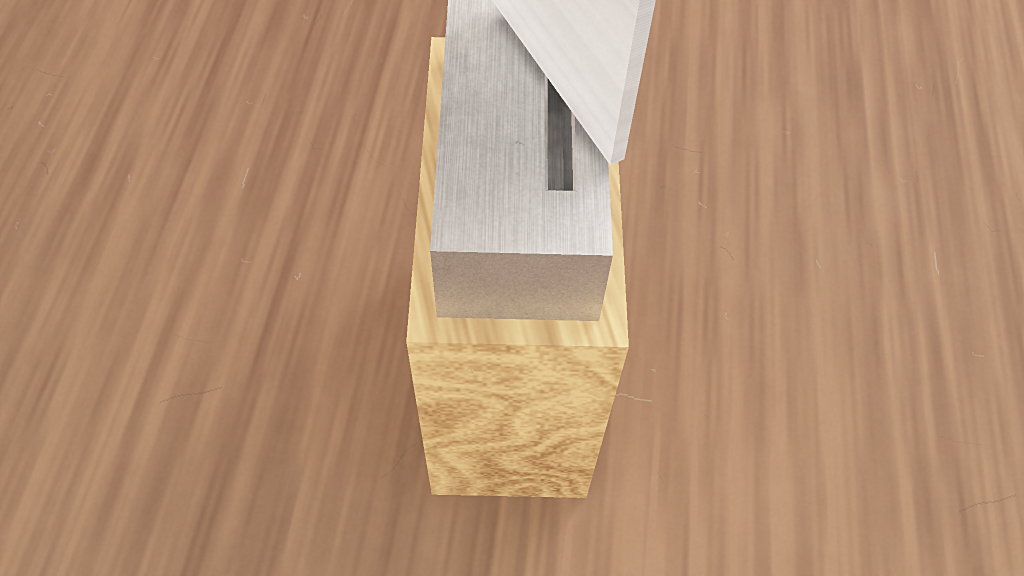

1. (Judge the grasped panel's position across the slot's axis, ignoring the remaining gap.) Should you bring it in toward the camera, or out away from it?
In toward the camera
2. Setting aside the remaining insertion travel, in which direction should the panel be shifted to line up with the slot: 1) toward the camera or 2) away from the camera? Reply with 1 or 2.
1
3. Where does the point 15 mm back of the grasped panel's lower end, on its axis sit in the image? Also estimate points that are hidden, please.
x=559, y=23
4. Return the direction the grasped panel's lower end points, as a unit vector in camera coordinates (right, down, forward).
[-0.02, 0.51, 0.86]
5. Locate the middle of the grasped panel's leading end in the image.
x=554, y=76
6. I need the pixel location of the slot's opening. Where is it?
x=559, y=87
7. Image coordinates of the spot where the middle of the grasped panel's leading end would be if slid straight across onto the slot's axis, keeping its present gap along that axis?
x=559, y=80
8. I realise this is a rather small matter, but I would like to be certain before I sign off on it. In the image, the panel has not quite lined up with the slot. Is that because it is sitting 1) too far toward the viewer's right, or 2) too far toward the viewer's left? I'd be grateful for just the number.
2
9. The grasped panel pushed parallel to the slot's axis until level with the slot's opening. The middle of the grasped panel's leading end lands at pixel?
x=554, y=82
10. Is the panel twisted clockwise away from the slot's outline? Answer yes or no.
No
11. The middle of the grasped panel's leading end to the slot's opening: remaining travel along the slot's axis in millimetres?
2.0 mm
